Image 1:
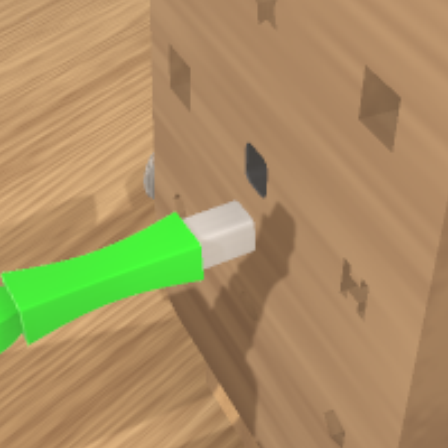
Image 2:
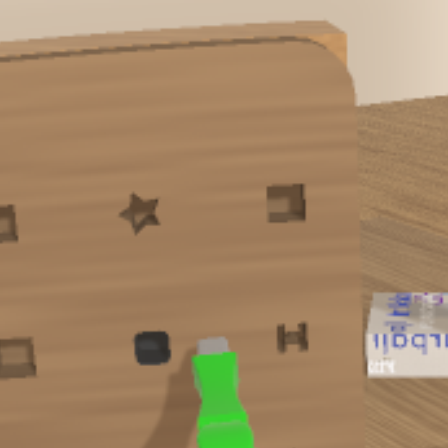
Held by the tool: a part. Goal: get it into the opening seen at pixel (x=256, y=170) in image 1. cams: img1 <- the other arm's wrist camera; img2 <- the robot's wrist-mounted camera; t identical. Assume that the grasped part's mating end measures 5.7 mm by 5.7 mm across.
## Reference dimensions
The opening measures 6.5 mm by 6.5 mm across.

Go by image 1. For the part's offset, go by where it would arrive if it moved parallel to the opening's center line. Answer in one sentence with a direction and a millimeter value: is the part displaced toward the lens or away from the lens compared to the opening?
It is displaced 10 mm toward the lens.
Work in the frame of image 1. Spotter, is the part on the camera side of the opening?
Yes
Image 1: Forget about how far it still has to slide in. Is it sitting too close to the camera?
Yes
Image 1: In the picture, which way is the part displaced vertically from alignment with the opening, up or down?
Down
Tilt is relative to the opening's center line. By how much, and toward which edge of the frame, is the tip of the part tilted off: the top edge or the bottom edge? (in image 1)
4° toward the top edge
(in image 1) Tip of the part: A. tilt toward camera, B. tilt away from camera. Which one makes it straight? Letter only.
B
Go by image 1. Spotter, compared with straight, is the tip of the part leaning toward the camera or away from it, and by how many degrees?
Toward the camera, 2°
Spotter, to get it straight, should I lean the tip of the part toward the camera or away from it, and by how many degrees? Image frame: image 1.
Away from the camera, 2°
